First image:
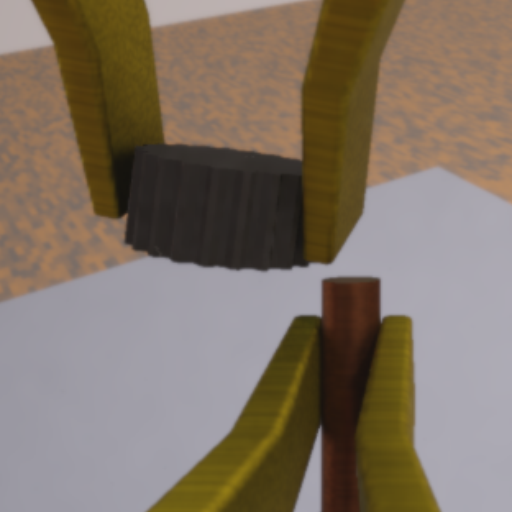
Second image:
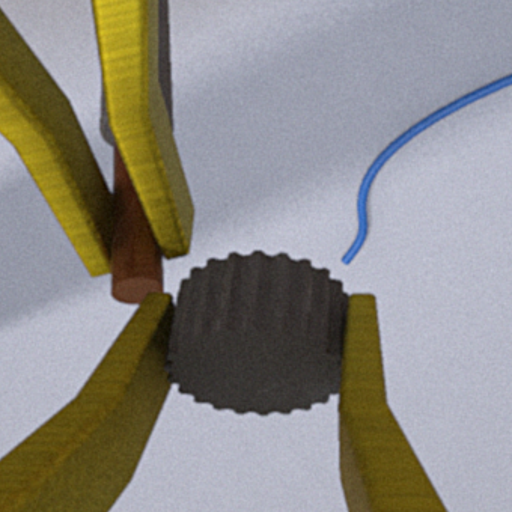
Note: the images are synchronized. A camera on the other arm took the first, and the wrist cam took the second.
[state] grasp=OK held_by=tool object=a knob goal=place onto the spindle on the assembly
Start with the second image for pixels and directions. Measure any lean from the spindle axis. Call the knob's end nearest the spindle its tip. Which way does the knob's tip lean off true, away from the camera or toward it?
Away

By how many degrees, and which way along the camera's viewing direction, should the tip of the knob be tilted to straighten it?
2.7° toward the camera

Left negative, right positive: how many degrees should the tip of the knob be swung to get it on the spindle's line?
-9.9°

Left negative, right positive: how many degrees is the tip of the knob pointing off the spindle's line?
9.9°

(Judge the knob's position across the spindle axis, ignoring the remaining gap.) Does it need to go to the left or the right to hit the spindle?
left

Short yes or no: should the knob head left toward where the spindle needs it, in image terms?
Yes
